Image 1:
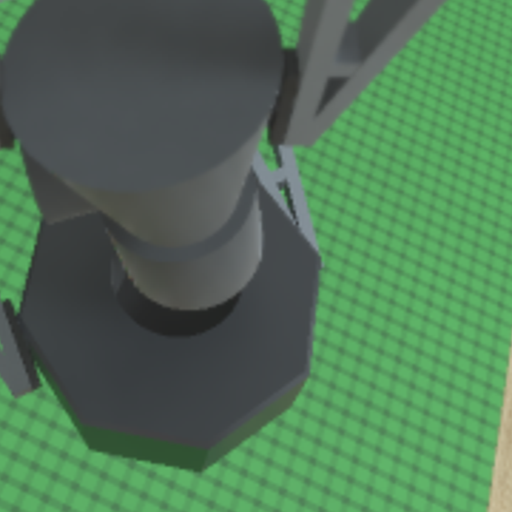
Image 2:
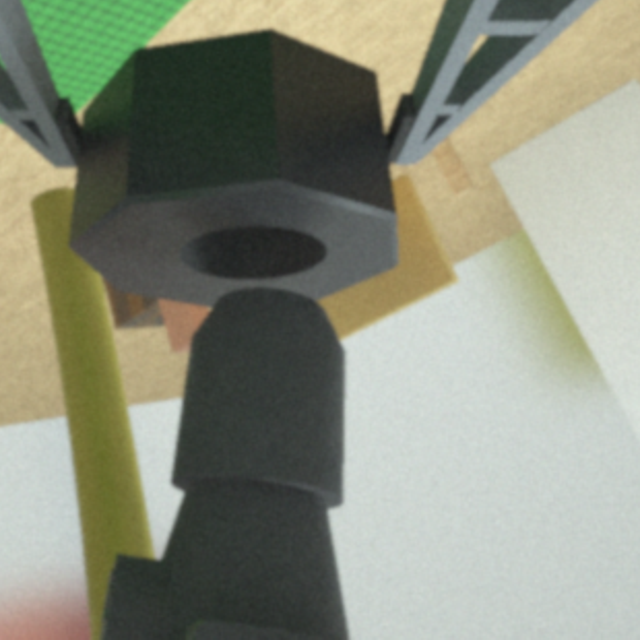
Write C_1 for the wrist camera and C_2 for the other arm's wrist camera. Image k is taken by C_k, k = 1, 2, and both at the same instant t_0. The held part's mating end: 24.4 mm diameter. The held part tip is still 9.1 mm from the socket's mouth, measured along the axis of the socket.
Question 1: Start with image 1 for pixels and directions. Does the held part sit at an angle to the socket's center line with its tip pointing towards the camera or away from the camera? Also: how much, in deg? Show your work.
Tip at [194, 255]
50 mm back along its center line: [153, 111]
If it were straight, that would be at [210, 124]
The difference has a component of 8.8 px away from the camera
At about 6.7 px/mm, that's 8.8 / 6.7 = 1.3 mm
Its back end leans asin(1.3 / 50) = 1° that way, so its tip points towards the camera
Final answer: Towards, 1 degree

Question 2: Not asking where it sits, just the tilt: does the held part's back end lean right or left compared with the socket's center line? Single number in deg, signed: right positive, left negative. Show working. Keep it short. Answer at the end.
Tip at [194, 255]
50 mm back along its center line: [153, 111]
If it were straight, that would be at [210, 124]
The difference has a component of 58.4 px left
At about 7.58 px/mm, that's 58.4 / 7.58 = 7.7 mm
Its back end leans asin(7.7 / 50) = 9° that way, so its tip points right
Final answer: -9

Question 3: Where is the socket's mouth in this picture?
[177, 270]

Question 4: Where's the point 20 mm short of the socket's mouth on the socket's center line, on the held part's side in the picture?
[180, 231]

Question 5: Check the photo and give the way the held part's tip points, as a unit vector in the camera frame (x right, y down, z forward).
[0.18, 0.53, 0.83]

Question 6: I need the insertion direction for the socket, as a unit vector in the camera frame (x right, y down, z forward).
[0.03, 0.49, 0.87]

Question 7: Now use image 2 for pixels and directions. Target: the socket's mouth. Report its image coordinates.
[253, 255]

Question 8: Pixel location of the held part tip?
[270, 311]

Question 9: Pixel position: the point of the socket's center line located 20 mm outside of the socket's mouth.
[257, 378]

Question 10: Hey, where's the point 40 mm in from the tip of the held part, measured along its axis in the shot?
[247, 601]

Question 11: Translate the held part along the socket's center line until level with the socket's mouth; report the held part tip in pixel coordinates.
[268, 258]

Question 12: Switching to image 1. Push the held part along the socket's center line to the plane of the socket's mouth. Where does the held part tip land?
[192, 272]

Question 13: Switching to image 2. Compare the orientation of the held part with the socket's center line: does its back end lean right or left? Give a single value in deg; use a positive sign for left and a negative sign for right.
+7

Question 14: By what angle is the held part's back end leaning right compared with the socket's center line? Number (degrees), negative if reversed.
-7
